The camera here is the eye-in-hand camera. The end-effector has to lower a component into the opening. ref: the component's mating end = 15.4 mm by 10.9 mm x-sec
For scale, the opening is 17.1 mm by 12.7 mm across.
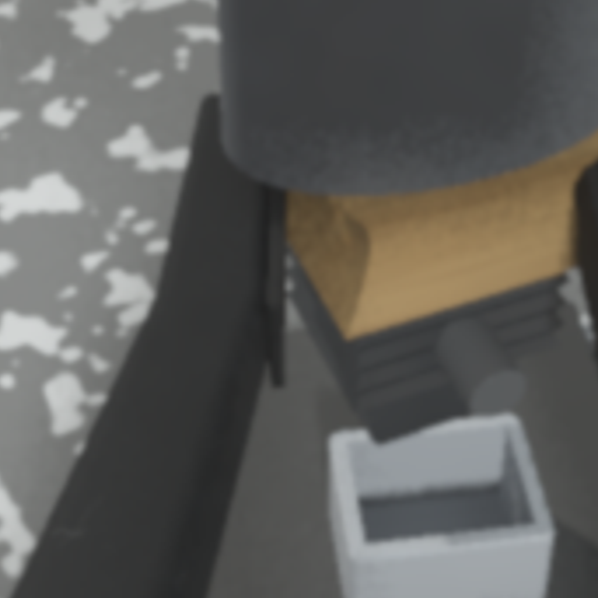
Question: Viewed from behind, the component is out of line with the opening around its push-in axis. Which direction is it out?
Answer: Counterclockwise
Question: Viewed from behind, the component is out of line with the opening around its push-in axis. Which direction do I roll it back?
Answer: Clockwise
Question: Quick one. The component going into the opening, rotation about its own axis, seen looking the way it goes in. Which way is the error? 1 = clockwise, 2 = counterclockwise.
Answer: 2
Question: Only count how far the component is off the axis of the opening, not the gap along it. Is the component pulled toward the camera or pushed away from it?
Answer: pushed
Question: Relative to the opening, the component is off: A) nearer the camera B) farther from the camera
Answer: B
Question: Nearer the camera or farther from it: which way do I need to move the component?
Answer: Nearer the camera.
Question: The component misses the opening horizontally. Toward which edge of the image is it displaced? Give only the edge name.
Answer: left
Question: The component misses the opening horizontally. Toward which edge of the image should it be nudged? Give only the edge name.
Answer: right
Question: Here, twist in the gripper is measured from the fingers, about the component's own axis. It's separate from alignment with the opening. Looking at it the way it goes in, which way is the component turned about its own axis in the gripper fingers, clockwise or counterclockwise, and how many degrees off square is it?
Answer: 23° counterclockwise
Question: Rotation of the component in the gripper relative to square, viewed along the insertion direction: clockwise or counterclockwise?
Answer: Counterclockwise
